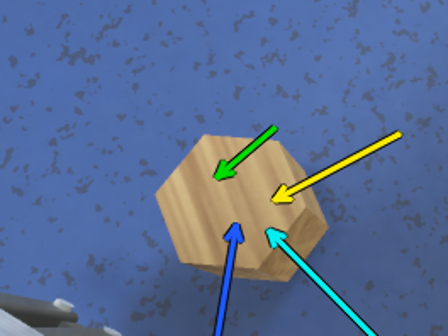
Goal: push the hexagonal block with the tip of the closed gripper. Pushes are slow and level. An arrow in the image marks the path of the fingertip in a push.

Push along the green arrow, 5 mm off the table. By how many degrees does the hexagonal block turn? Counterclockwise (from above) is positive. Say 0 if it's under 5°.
31
